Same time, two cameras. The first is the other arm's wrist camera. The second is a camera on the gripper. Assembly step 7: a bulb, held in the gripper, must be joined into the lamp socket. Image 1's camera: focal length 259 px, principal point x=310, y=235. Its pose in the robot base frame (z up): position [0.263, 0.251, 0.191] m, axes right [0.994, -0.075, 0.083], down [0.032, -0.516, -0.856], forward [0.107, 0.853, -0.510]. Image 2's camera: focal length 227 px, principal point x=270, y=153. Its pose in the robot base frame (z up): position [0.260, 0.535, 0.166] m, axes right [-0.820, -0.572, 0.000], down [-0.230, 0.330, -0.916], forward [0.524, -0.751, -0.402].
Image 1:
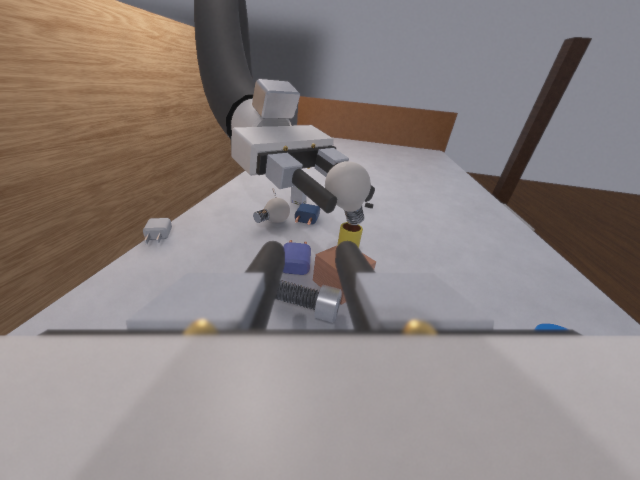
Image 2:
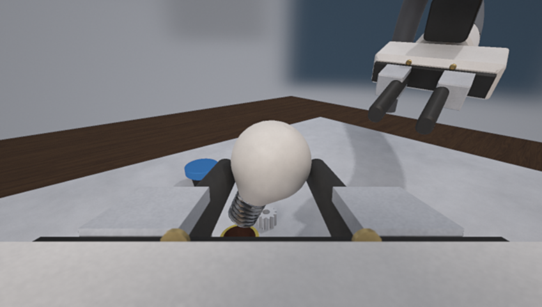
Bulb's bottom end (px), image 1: x=355, y=219
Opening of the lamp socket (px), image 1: x=351, y=227
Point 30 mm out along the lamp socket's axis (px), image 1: x=357, y=198
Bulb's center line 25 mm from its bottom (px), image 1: x=350, y=198
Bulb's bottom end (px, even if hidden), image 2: x=242, y=216
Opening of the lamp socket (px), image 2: x=239, y=236
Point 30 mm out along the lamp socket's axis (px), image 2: x=236, y=190
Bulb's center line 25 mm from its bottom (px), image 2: x=259, y=182
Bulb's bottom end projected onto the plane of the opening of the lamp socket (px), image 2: x=243, y=231
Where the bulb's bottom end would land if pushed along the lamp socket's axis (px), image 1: x=353, y=229

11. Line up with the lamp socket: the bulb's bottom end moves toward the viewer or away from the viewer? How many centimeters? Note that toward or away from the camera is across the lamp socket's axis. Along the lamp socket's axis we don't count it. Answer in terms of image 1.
0.4 cm away

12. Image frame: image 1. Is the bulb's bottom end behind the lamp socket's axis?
No

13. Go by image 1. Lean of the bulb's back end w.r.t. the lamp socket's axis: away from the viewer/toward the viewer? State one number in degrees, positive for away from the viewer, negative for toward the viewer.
-17

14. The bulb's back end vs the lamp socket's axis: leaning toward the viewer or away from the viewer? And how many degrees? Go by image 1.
17° toward

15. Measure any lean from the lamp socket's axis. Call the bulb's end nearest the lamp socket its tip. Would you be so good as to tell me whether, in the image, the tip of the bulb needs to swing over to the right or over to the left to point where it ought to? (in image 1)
It needs to swing 18° over to the left.

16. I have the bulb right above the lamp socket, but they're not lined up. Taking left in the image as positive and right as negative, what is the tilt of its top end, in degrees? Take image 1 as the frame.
18°

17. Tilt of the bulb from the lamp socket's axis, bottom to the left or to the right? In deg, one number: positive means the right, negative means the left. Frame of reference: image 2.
-23

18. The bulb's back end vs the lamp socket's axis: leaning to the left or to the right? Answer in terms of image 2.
Right
